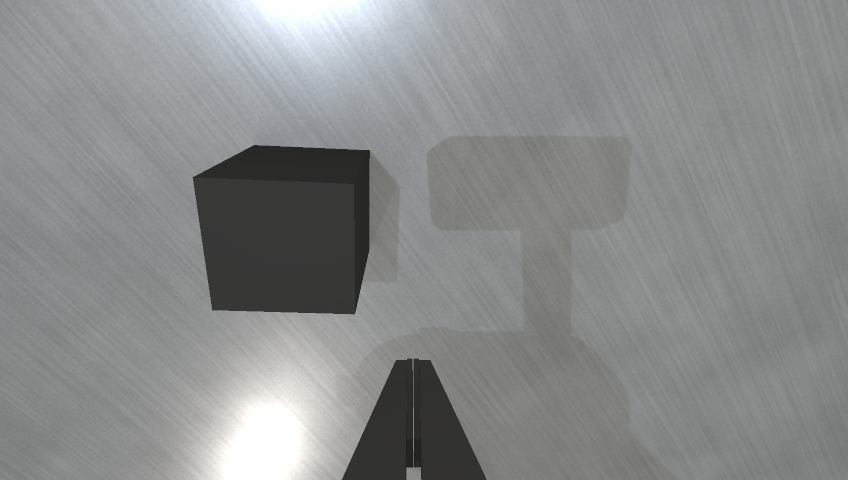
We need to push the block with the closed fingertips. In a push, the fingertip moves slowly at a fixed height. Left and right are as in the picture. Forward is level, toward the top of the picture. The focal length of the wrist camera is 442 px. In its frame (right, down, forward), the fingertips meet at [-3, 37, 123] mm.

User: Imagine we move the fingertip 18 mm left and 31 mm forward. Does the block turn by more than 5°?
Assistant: Yes

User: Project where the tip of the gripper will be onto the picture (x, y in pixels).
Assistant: [340, 273]

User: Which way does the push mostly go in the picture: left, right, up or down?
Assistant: up

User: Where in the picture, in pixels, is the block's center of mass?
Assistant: [299, 221]

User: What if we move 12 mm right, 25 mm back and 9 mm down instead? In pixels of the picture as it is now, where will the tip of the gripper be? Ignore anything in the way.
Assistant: [449, 415]
